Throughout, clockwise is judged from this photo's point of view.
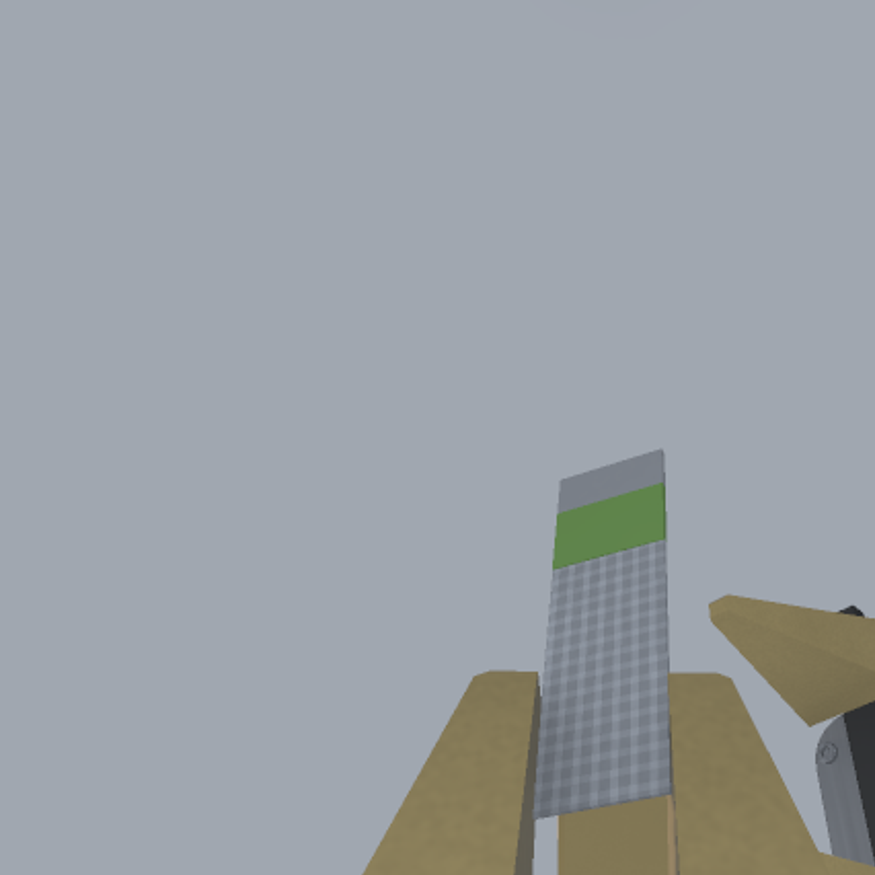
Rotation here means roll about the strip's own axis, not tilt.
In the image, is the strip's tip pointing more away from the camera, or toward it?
Away
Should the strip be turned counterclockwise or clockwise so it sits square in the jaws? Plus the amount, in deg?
Clockwise, 23°
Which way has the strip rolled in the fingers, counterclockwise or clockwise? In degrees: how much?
Counterclockwise, 23°
